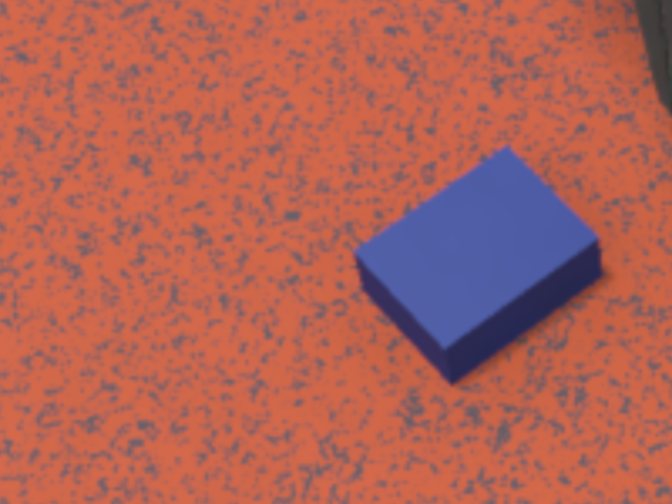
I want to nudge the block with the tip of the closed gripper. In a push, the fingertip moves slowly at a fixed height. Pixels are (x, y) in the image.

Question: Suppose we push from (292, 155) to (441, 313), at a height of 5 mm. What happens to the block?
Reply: It slides, and turns counterclockwise by about 45° (seen from above).
